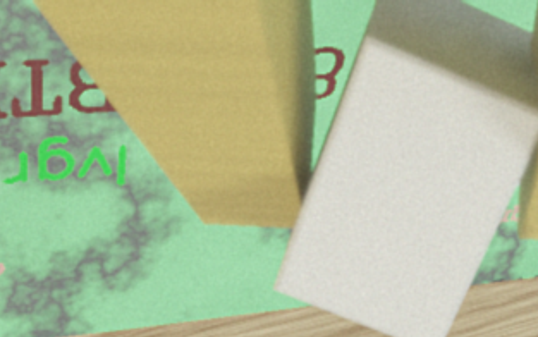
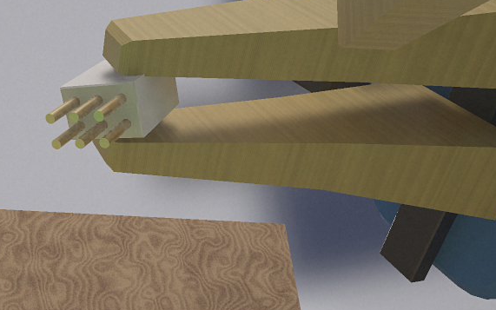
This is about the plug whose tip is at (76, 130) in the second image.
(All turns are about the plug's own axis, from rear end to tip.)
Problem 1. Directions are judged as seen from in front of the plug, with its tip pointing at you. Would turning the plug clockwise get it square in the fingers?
Yes
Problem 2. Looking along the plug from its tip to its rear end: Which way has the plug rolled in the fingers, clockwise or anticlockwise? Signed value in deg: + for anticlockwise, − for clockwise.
+19.8
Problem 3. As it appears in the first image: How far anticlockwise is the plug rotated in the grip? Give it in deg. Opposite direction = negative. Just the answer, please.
-19.8
